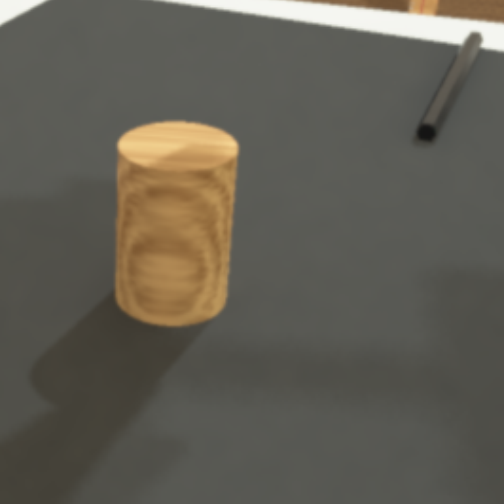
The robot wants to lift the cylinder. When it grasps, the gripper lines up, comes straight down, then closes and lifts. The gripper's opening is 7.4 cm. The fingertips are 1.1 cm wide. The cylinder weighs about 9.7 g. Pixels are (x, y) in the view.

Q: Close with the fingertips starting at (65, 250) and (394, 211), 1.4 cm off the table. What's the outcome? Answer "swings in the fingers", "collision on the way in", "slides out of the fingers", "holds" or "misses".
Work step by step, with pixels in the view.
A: Way in: clear.
The fingers overlap it by 2.2 cm from their tips.
Width at the pads: 2.3 cm
Once gripped, the pads press on it head-on.
Weight: about 9.7 g
Center of mass: (173, 223), 0.1 cm horizontally from the middle of where it's gripped
The pads can hold that.
Answer: holds
